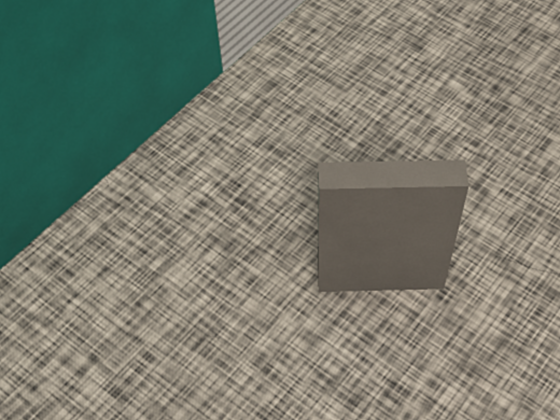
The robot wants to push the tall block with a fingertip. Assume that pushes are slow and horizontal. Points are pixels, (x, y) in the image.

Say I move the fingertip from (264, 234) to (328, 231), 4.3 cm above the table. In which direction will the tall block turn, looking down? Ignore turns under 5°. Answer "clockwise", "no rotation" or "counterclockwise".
no rotation
